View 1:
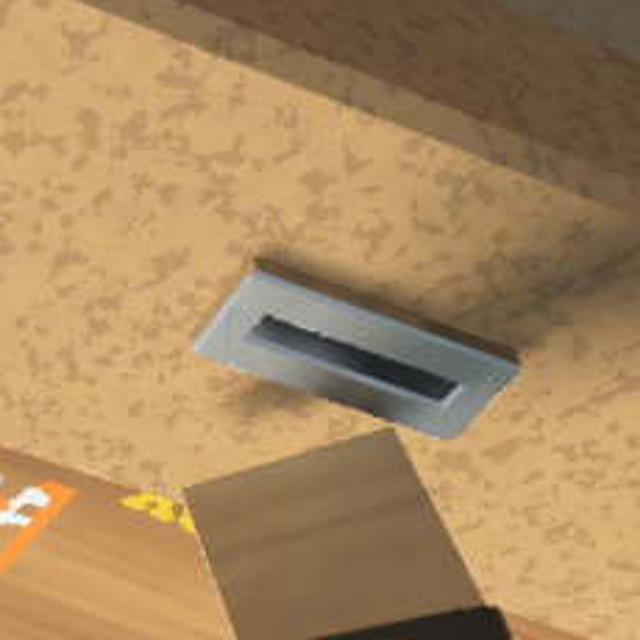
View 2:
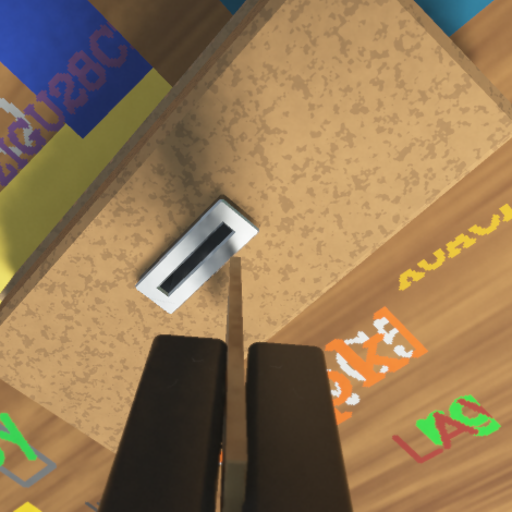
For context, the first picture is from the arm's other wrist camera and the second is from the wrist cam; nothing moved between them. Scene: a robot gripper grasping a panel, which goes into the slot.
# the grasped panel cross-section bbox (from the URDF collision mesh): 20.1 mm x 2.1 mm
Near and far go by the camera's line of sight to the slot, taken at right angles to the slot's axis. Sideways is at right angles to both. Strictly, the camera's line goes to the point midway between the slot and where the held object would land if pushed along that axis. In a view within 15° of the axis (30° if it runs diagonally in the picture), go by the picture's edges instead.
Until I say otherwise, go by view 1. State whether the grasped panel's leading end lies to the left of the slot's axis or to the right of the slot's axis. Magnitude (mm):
Left, 7.7 mm
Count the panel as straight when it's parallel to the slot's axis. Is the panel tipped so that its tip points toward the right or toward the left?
Its tip points toward the left.
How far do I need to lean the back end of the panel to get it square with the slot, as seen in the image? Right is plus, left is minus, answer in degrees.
-10°
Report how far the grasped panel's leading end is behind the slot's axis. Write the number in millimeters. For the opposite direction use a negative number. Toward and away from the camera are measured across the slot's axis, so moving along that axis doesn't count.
+7.9
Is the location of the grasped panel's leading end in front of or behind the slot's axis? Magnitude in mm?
Behind, 7.9 mm
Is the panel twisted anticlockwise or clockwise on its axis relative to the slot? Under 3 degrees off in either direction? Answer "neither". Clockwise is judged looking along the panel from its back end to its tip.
Anticlockwise
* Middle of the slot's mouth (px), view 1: (355, 363)
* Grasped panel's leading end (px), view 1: (285, 463)
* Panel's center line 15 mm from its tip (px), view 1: (335, 578)
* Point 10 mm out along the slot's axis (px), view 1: (372, 438)
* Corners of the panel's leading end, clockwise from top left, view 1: (180, 487), (391, 424), (392, 439), (183, 501)
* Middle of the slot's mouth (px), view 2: (194, 260)
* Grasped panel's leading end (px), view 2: (232, 302)
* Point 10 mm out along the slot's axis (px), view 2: (188, 287)
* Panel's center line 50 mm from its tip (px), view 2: (231, 477)
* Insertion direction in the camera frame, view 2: [0.08, -0.44, 0.90]
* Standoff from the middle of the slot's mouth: 3.2 mm
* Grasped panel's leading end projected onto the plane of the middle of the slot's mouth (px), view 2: (233, 293)
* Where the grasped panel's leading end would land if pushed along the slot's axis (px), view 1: (281, 440)
